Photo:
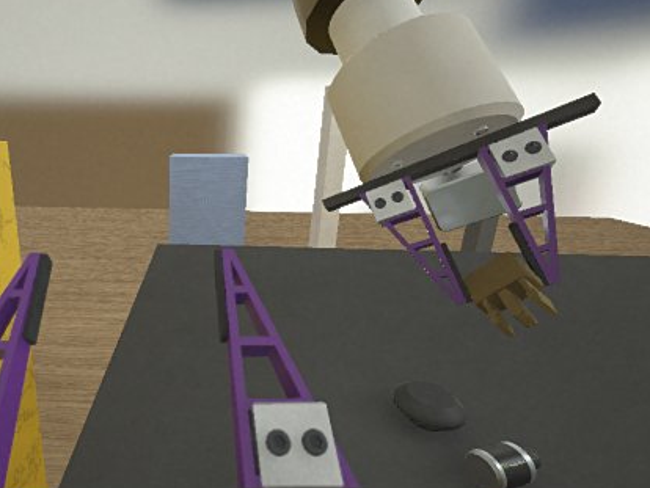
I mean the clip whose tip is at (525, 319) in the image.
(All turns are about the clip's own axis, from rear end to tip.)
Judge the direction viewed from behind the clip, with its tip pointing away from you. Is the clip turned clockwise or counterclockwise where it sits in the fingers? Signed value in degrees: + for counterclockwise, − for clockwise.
-24
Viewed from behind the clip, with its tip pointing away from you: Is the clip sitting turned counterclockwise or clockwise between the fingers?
Clockwise
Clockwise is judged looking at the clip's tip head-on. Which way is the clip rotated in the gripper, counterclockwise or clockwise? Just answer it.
Counterclockwise
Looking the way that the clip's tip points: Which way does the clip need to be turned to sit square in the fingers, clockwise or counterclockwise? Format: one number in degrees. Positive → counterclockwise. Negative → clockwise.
24
